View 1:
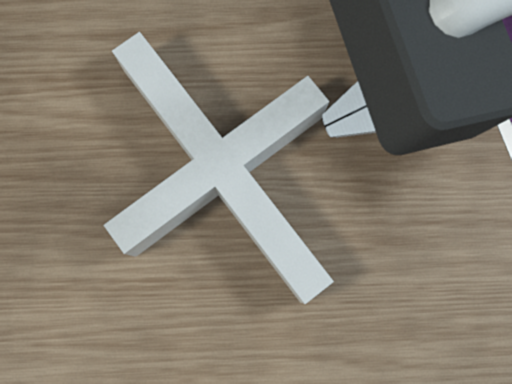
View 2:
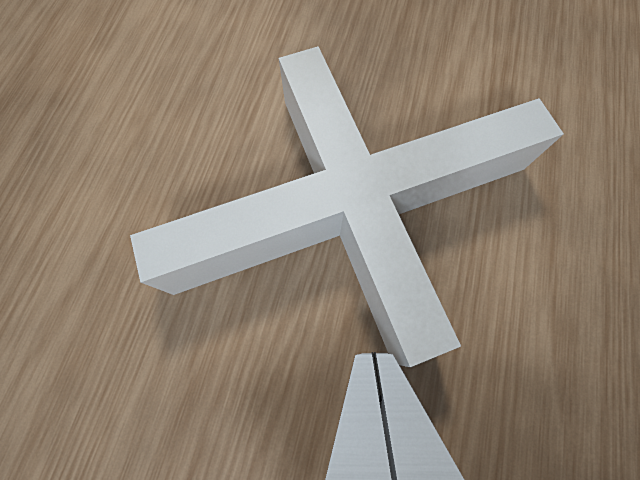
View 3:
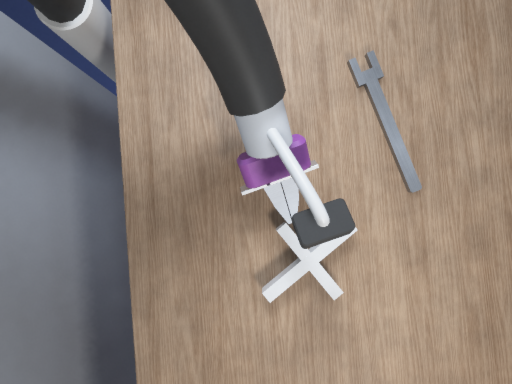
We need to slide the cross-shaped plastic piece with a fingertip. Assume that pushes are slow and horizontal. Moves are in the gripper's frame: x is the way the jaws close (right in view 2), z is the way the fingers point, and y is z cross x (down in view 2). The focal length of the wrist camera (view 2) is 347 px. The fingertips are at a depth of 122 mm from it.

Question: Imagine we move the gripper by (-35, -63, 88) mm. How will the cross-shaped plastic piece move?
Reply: It slides, and turns clockwise by about 30° (seen from above).

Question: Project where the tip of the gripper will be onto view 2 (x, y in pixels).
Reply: (280, 103)

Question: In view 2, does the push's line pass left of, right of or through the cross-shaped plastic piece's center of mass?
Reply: Left of it

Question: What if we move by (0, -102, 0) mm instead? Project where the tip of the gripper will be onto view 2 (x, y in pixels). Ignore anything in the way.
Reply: (418, 12)

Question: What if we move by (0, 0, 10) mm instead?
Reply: (368, 335)

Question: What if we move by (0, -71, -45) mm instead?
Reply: (466, 338)

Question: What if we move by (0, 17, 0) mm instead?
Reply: (369, 386)

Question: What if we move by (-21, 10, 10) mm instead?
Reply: (314, 351)
